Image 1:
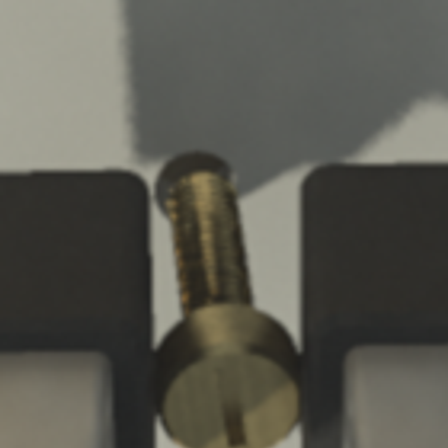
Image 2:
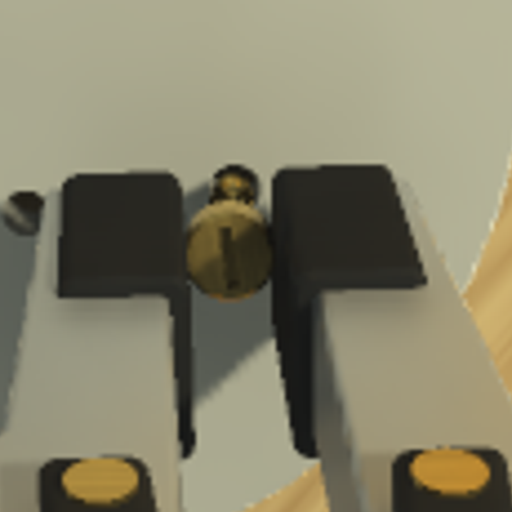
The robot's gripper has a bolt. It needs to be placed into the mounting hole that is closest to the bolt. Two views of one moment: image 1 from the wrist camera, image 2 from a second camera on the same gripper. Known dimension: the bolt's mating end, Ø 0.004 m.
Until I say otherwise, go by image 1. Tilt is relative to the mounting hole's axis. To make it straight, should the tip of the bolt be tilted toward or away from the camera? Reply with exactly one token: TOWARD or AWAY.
AWAY
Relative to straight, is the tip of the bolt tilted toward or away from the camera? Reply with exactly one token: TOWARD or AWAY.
TOWARD
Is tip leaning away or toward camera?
toward
